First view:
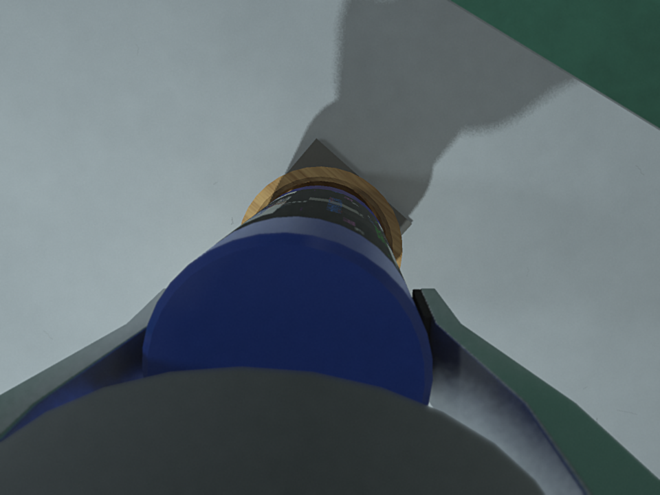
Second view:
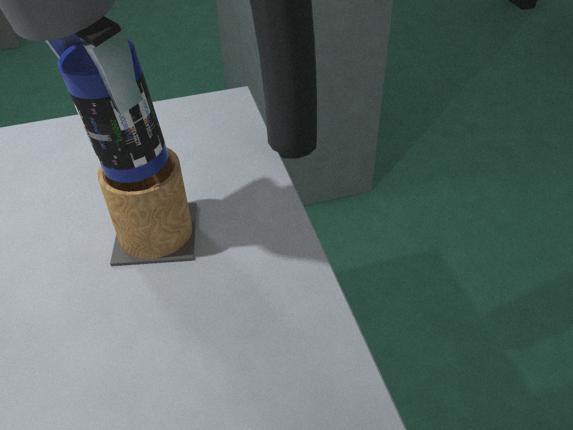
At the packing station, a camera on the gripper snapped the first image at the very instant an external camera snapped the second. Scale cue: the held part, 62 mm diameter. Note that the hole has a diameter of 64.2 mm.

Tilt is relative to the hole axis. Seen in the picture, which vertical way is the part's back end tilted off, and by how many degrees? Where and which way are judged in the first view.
Down, 4°
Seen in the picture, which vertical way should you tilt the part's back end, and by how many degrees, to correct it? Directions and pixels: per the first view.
Up, 4°
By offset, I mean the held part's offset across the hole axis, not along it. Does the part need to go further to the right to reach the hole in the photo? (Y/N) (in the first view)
Y
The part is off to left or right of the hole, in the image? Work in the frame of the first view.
Left
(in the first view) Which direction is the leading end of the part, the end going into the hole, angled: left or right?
right
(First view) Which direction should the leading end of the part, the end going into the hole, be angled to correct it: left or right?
left
